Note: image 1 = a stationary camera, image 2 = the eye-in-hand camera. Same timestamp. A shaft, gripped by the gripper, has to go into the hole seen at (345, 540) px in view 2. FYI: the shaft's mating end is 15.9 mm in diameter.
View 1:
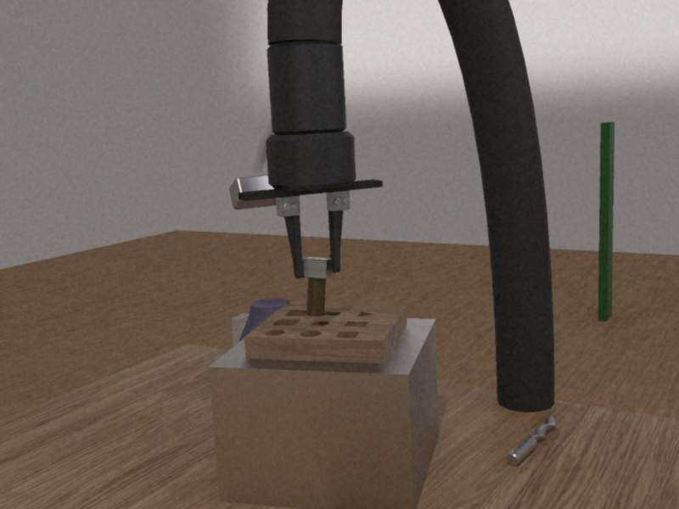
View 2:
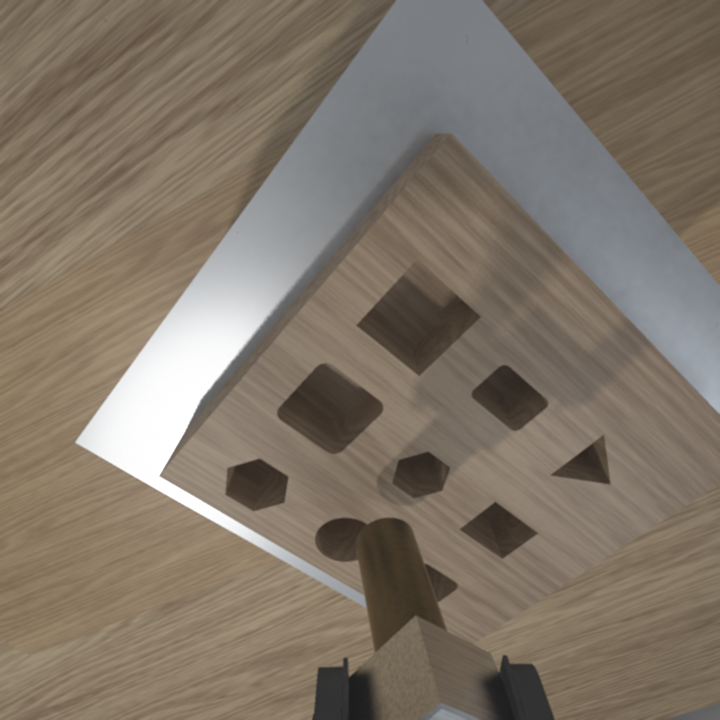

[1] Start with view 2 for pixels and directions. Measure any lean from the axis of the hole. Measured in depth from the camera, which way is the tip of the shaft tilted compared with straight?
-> Away from the camera
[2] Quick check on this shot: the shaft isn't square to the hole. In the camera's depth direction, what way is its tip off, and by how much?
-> Away from the camera, 2.9°
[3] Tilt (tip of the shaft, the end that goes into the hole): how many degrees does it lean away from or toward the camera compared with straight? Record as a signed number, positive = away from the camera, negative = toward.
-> 2.9°
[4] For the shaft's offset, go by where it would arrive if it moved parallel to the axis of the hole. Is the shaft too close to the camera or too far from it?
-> Too close
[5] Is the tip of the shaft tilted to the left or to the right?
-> The tip is tilted to the left.
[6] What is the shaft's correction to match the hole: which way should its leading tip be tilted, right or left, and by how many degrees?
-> Right, 7.9 degrees
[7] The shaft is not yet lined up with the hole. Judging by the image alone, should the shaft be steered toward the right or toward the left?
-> Toward the left
